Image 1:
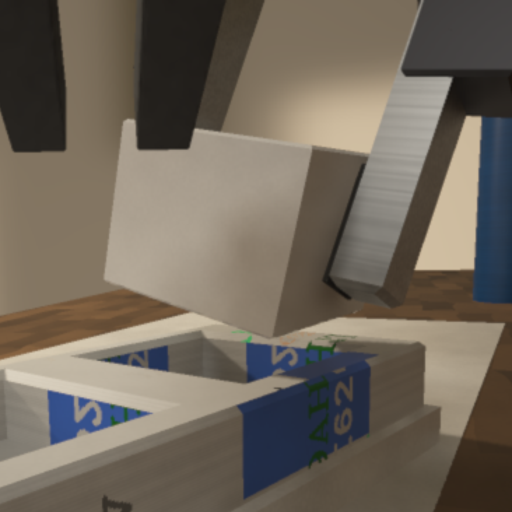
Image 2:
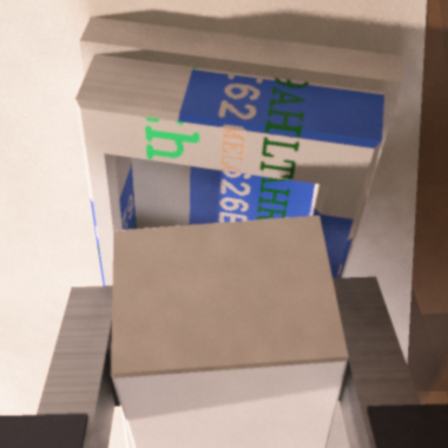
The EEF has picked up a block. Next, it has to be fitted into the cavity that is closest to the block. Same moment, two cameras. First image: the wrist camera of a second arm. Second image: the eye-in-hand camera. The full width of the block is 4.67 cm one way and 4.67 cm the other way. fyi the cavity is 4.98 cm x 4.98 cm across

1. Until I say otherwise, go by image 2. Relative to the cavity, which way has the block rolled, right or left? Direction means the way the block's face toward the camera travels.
left
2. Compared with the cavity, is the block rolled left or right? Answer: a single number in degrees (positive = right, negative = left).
-3.8
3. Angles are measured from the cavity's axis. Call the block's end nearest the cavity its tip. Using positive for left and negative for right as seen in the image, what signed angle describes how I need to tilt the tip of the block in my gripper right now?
-13.7°
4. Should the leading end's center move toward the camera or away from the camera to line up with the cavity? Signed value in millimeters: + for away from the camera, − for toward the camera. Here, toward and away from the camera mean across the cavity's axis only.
2.0
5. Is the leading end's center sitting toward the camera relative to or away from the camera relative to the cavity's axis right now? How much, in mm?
toward, 2.0 mm
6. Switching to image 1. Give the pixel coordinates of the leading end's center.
(235, 297)
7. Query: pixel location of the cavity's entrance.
(218, 350)
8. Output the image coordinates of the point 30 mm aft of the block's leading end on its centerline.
(259, 174)
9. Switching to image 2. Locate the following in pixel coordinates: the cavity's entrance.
(210, 241)
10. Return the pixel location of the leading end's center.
(218, 281)
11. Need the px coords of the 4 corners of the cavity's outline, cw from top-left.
(112, 160), (318, 190), (292, 309), (125, 282)
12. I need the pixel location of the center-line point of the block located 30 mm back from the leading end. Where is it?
(228, 387)
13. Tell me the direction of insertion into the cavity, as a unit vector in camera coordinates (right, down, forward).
[0.19, -0.79, 0.58]
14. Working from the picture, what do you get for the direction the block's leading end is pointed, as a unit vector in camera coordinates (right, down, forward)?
[-0.05, -0.81, 0.58]
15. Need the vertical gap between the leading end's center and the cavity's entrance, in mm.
13.7 mm
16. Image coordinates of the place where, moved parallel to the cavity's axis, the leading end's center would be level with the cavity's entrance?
(227, 240)
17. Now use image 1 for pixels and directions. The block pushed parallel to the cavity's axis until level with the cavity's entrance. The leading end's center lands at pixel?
(236, 351)
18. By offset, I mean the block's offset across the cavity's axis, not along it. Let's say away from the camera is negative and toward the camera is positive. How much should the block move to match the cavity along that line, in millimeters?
-1.2 mm
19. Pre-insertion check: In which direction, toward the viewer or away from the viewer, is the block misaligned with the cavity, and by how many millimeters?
Toward the viewer, 1.2 mm
